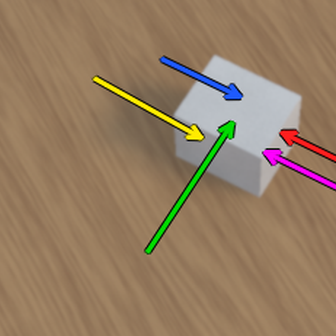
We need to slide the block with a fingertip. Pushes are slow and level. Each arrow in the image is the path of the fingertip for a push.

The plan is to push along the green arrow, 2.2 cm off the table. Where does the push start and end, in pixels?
From [148, 251] to [231, 123]

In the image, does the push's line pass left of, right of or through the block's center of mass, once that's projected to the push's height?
Through it

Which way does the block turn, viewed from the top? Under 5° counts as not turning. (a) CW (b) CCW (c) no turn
c
